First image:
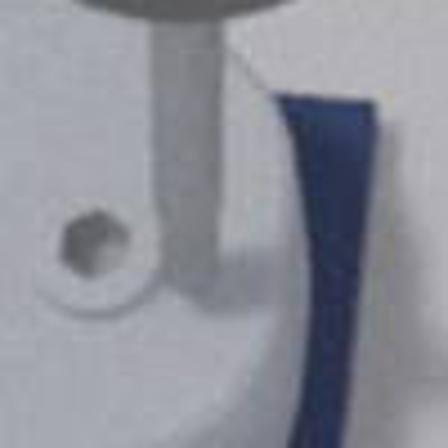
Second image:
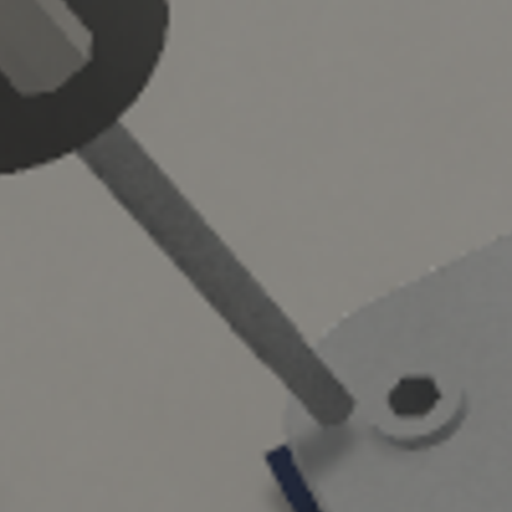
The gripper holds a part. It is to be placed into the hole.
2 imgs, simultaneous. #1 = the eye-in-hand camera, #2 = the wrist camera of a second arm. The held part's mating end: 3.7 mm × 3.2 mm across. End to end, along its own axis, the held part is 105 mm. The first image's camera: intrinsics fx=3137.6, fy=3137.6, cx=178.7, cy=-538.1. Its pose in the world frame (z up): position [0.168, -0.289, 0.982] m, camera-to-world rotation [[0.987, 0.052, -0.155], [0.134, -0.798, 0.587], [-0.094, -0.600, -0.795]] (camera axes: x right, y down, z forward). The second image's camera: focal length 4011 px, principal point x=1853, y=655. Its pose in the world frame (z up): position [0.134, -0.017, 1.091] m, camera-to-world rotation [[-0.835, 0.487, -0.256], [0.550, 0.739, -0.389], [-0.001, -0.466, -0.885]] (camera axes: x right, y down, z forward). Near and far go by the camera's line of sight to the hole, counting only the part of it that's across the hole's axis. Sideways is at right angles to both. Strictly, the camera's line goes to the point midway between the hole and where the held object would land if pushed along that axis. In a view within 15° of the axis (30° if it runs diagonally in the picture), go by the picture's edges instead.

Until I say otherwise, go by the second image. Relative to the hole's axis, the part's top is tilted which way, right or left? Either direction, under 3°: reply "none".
left
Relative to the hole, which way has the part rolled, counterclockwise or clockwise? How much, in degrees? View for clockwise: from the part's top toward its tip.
counterclockwise, 7.7°
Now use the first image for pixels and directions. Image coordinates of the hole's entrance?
x=95, y=244
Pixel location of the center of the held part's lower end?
x=189, y=270
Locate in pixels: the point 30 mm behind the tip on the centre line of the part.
x=186, y=28
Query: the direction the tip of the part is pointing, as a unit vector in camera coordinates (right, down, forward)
[0.01, 0.59, 0.81]
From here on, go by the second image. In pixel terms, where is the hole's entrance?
x=413, y=397
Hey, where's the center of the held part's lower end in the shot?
x=334, y=408
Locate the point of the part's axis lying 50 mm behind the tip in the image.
x=30, y=59
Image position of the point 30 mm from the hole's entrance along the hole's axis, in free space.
x=284, y=184
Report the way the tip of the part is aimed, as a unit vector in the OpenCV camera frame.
[0.07, 0.42, 0.90]
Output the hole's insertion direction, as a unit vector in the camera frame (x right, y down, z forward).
[0.00, 0.47, 0.88]
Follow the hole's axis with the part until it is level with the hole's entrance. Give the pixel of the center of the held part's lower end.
x=340, y=417
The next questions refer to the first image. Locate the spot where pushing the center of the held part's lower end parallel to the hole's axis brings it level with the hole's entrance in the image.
x=191, y=279
